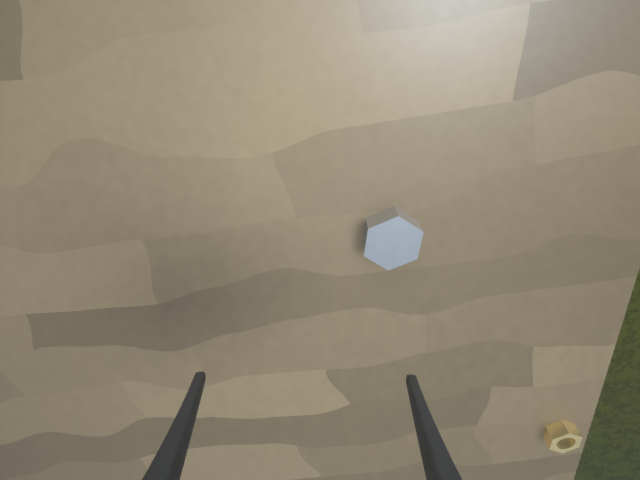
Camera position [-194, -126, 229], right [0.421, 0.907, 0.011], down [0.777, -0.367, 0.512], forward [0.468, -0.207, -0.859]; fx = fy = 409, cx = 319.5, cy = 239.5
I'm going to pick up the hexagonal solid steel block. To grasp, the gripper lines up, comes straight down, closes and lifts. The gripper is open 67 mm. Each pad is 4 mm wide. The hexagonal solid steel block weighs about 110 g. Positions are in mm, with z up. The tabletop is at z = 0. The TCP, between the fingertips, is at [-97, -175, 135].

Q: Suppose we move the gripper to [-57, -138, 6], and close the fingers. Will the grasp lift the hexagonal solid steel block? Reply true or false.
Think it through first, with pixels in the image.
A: Open fingertips: [336, 233] and [441, 236]
Their height above the table: 6 mm
Way in: clear.
The fingers overlap it by 8 mm from their tips.
Width at the pads: 33 mm
Once gripped, the pads press on it head-on.
Weight: about 110 g
Center of mass: [391, 238], 2 mm horizontally from the middle of where it's gripped
The pads can hold that.
Answer: true

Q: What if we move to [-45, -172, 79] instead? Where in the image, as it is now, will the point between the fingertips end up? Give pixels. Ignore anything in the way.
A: [357, 349]

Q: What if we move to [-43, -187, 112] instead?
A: [334, 418]

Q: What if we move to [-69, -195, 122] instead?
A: [292, 409]

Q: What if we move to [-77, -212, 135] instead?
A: [241, 438]

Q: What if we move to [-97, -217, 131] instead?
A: [203, 401]

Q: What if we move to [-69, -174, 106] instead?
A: [339, 361]

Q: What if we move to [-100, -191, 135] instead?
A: [258, 385]

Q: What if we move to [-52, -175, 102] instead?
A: [350, 378]
